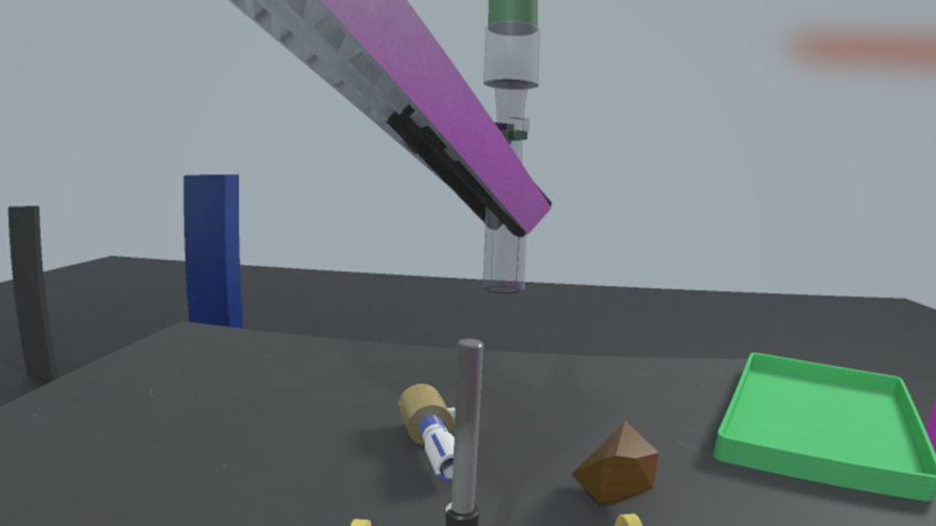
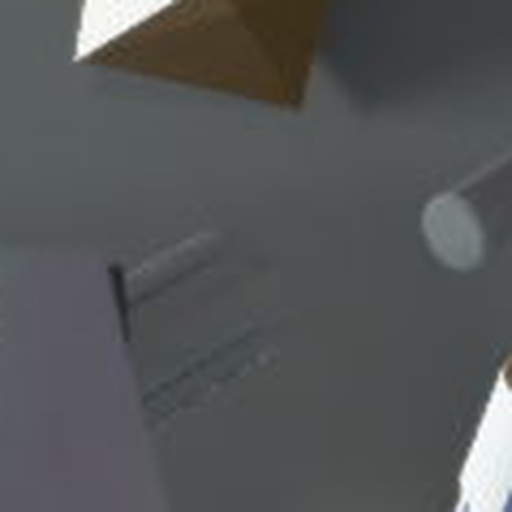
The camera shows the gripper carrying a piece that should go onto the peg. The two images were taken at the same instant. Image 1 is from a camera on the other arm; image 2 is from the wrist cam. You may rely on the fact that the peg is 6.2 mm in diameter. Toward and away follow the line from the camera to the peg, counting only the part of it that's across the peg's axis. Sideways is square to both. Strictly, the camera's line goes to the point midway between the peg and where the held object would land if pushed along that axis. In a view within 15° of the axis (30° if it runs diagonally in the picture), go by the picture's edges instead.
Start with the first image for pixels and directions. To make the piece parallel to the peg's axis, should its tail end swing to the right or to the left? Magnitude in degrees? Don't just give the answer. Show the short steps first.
Leading end at (503, 289)
50 mm back along its center line: (511, 92)
If it were straight, that would be at (512, 91)
The difference has a component of 0.9 px to the left
At about 4.01 px/mm, that's 0.9 / 4.01 = 0.2 mm
Its tail end leans asin(0.2 / 50) = 0° that way
=> 0°
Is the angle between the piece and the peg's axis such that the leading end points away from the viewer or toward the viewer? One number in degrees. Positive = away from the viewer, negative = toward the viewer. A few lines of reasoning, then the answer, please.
If it were straight, the piece would be seen about 78° from end-on
It's seen about 79° from end-on
Its tail end leans 79 - 78 = 1° away from the viewer, so its leading end points toward the viewer
=> -1
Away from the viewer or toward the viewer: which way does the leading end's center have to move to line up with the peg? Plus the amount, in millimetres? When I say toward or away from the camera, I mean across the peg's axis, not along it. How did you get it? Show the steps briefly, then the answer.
The first image: leading end at (503, 289), peg at (470, 342)
The second image: leading end at (236, 293), peg at (453, 234)
Let g be the gap along the axis, d the offset away from the first image's camera, and s the offset to the right in the first image
s ≈ 7.5 mm
In the first image it looks 13.7 mm out along the axis: 0.95 g + 0.31 d - 0.01 s = 13.7
In the second image it looks 16.4 mm out along the axis: 0.68 g + 0.72 d + 0.14 s = 16.4
Solving: g = 10.9 mm, d = 11.0 mm
=> Toward, 11.0 mm
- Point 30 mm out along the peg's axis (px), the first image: (475, 216)
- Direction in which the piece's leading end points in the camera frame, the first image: [-0.03, 0.99, 0.14]
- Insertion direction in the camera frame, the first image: [-0.04, 0.99, 0.16]
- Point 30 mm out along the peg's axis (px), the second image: (186, 404)
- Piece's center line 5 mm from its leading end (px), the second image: (192, 319)
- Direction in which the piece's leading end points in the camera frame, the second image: [0.74, -0.35, 0.57]
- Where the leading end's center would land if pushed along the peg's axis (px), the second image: (325, 240)
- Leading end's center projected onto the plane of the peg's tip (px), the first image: (501, 330)
